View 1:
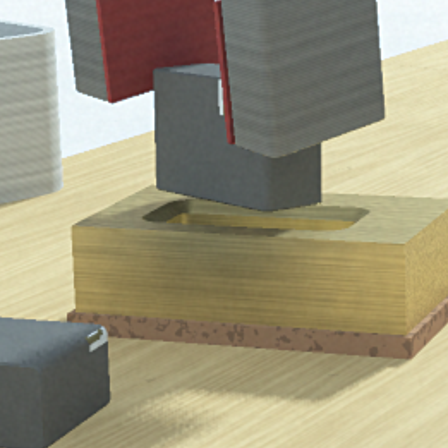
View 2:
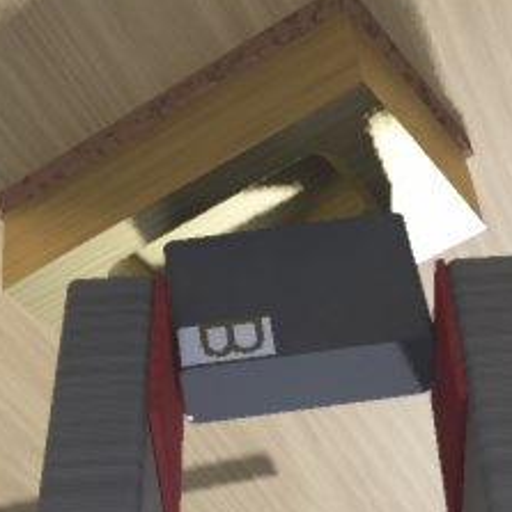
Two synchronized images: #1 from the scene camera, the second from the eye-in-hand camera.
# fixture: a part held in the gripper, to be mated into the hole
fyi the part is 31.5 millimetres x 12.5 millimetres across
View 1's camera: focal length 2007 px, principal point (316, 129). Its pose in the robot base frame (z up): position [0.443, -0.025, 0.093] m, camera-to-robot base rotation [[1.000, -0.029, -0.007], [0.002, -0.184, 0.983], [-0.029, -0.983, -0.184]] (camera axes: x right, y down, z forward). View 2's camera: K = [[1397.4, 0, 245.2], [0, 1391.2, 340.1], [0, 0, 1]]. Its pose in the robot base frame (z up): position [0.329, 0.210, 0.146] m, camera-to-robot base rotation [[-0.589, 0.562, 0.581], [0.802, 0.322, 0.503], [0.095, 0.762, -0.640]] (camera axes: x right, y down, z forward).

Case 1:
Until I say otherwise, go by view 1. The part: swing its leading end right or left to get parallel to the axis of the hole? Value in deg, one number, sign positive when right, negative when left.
1.0
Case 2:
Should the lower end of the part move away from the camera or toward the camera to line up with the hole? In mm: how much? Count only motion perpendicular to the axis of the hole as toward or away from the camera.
toward, 4.3 mm
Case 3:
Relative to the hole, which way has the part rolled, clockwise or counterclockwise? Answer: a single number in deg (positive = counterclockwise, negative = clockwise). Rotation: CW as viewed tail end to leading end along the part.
-31.0
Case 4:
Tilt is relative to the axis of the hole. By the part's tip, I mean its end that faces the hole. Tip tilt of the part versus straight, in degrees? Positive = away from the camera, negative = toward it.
-2.6°
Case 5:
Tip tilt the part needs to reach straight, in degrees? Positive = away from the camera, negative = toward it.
+2.6°
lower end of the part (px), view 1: (237, 196)
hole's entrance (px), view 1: (255, 214)
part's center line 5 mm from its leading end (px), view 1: (236, 166)
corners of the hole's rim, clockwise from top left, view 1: (149, 218), (181, 201), (361, 210), (335, 228)
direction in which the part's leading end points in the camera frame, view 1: [0.01, 0.99, 0.14]
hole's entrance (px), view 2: (243, 246)
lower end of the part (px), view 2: (285, 255)
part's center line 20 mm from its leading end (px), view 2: (307, 376)
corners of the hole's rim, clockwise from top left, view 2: (116, 274), (319, 160), (373, 218), (176, 323)
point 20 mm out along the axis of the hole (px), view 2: (259, 362)
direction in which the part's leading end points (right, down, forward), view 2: [-0.12, -0.79, 0.61]
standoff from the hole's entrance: 2.2 mm
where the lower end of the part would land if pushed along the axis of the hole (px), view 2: (283, 243)
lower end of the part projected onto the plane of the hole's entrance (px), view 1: (237, 209)
